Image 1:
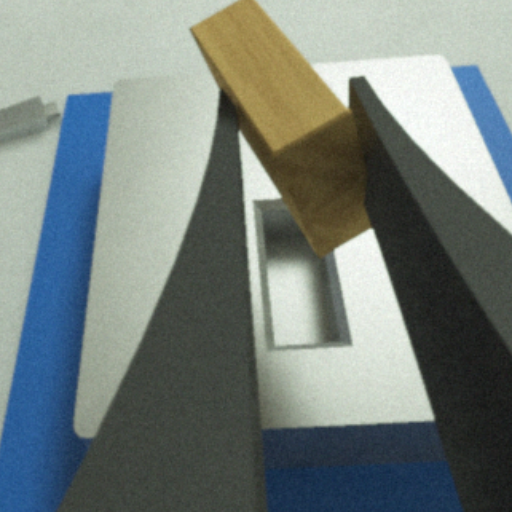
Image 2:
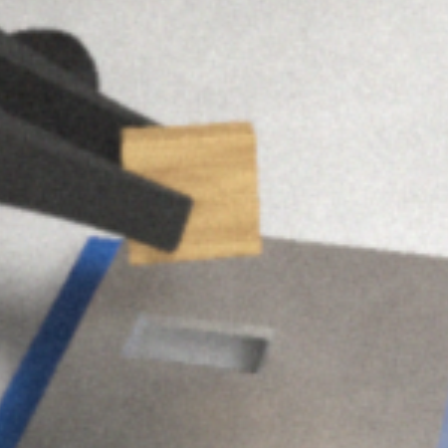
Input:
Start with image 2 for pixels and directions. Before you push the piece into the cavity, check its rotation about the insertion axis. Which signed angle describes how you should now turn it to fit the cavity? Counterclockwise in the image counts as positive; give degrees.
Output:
-20.6°
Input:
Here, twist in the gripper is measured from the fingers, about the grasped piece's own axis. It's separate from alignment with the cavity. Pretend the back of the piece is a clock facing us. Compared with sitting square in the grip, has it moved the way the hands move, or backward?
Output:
It has moved backward, 21.2°.
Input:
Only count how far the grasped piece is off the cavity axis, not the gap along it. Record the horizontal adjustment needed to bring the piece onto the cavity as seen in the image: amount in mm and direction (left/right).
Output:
0.7 mm left
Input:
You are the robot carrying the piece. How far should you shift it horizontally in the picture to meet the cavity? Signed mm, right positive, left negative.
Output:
-0.7 mm
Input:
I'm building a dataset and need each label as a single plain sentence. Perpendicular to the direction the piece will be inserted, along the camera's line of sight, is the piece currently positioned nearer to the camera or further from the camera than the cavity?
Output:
It is positioned nearer to the camera.
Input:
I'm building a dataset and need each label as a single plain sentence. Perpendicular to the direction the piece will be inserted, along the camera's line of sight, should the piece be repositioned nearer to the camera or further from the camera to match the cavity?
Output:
It should be repositioned further from the camera.
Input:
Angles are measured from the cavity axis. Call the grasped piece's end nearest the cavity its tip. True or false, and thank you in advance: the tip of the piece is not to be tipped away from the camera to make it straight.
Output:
False
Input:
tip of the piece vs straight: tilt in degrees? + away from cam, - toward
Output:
-15.6°
